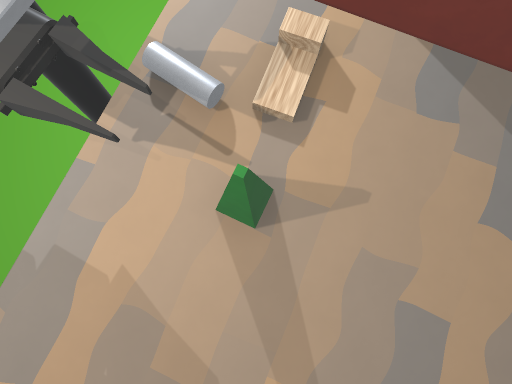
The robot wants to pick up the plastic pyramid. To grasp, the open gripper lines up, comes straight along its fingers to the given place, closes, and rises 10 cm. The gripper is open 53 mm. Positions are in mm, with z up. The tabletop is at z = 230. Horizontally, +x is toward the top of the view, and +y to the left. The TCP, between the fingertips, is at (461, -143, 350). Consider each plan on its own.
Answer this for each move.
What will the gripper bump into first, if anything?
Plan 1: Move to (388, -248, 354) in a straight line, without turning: Nothing
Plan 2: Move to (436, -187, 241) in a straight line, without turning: The table
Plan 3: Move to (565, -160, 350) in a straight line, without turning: Nothing
